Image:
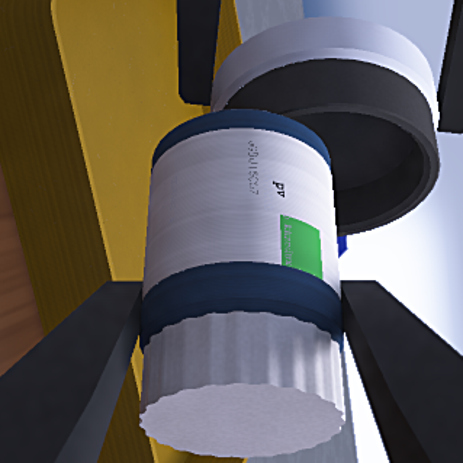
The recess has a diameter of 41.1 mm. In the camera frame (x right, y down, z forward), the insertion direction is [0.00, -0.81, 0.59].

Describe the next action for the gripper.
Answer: Move the grasped jar 17.7 mm right and 10.4 mm away from the camera. Then guide it straight in.
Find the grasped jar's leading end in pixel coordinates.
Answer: [240, 160]
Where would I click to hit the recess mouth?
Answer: [327, 178]
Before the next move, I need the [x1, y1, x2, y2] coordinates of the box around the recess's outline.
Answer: [231, 116, 425, 231]
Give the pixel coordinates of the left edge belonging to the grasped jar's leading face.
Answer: [163, 163]
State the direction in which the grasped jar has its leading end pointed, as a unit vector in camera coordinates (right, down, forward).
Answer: [0.00, -0.81, 0.58]
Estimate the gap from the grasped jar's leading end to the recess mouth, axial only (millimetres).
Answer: 2.2 mm
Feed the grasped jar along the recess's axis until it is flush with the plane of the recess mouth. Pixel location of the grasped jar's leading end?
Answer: [240, 151]
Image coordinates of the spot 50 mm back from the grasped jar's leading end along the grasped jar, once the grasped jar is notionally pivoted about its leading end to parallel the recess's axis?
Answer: [241, 394]
